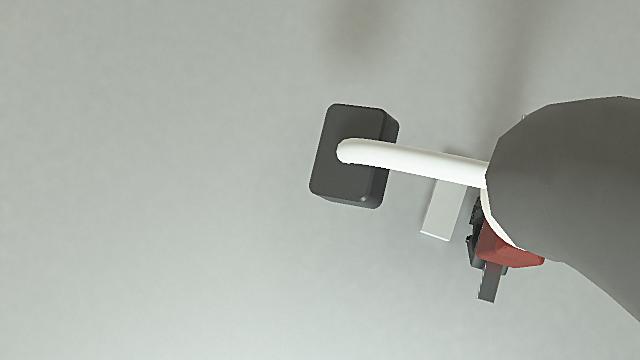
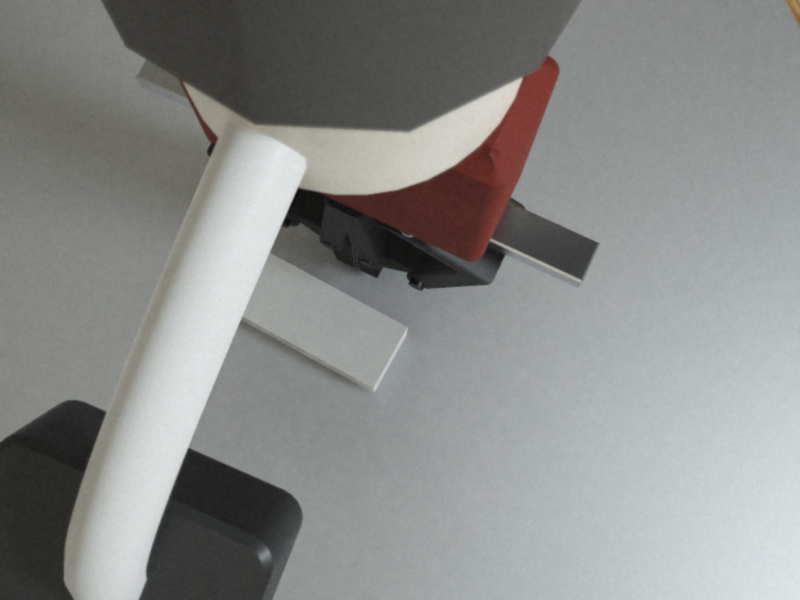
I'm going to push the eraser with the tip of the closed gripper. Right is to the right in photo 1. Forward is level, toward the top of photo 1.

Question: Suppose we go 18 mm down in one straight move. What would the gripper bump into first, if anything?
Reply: The table
